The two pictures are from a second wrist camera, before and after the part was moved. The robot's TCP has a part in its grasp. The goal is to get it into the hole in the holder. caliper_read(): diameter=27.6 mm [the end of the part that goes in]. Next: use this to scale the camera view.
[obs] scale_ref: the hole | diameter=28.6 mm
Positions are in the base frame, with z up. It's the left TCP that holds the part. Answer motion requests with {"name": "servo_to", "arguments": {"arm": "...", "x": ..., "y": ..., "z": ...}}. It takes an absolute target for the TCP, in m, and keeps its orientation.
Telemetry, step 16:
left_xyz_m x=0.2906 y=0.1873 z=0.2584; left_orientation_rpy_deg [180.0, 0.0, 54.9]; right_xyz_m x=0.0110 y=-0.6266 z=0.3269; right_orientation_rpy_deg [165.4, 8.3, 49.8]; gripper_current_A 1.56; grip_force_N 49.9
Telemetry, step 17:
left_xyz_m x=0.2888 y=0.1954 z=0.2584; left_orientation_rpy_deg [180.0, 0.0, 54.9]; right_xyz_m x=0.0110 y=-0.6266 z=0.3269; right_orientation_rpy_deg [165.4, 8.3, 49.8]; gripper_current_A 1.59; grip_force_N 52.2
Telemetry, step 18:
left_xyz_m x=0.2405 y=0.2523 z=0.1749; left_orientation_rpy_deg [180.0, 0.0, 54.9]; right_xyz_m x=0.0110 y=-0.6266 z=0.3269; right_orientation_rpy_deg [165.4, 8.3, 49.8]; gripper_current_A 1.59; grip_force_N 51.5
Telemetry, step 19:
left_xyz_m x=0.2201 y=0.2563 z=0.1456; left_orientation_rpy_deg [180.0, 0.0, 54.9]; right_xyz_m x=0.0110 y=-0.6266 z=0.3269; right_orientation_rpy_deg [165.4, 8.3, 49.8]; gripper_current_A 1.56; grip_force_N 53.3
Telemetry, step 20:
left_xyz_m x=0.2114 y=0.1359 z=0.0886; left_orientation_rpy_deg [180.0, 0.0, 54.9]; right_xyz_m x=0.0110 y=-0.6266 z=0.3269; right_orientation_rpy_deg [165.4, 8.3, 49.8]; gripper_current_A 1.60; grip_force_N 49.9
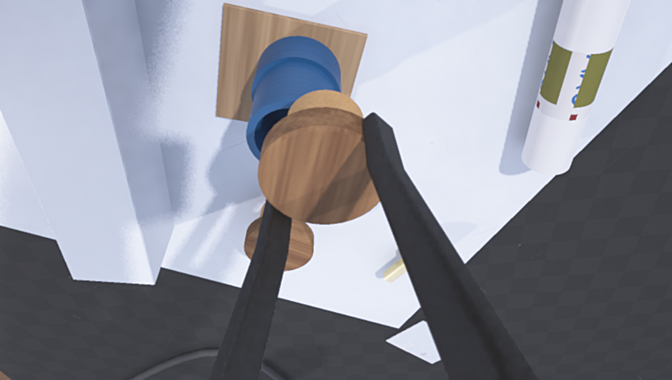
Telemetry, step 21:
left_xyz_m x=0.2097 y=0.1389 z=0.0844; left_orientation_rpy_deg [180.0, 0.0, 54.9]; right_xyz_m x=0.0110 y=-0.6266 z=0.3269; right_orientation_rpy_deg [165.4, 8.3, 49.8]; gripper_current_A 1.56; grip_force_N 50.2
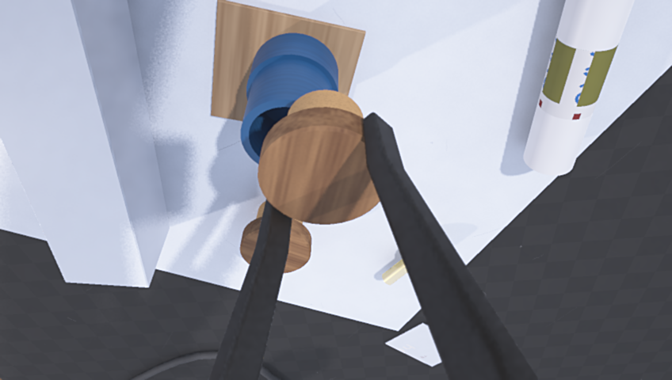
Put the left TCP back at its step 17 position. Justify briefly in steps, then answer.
Now at x=0.2097 y=0.1389 z=0.0844
Move by x=0.0791 y=0.0565 z=0.1740
x: 0.2097 + 0.0791 = 0.2888
y: 0.1389 + 0.0565 = 0.1954
z: 0.0844 + 0.1740 = 0.2584
So: {"name": "servo_to", "arguments": {"arm": "left", "x": 0.2888, "y": 0.1954, "z": 0.2584}}
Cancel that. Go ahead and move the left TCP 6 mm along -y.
{"name": "servo_to", "arguments": {"arm": "left", "x": 0.2097, "y": 0.1329, "z": 0.0844}}
